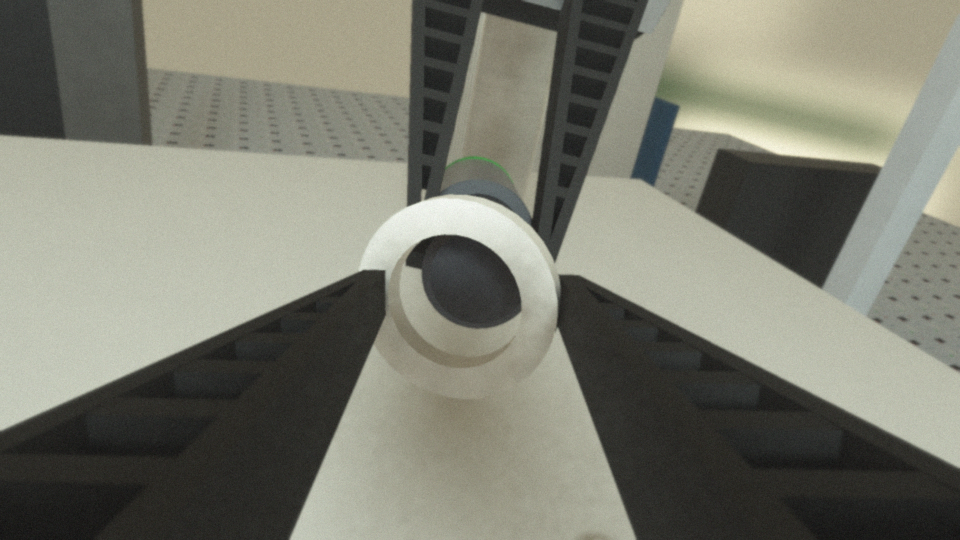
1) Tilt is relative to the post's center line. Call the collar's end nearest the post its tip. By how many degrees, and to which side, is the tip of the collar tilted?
17.0° to the right
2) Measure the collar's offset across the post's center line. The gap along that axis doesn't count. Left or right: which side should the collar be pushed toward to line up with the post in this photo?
right
